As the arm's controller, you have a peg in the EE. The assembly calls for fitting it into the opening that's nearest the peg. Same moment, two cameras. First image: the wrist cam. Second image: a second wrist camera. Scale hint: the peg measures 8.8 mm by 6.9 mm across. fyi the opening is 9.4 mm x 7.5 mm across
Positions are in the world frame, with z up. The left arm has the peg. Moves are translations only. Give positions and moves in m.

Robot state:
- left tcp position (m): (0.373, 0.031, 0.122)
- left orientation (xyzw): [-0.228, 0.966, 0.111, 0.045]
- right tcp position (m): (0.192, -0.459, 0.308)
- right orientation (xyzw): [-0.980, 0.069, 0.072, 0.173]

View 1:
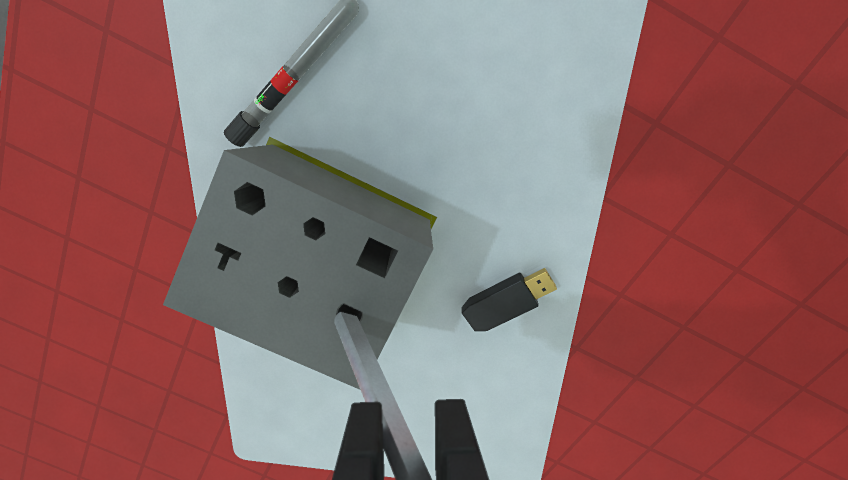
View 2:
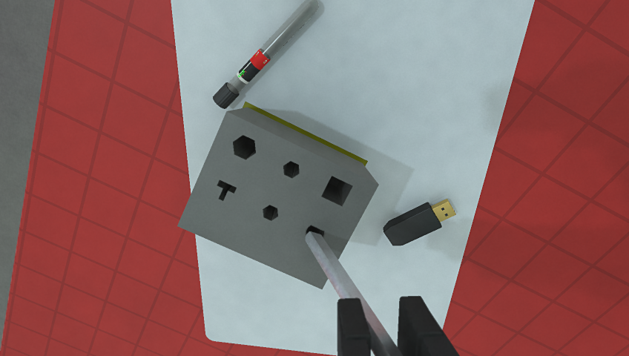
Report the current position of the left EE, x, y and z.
(0.373, 0.031, 0.122)
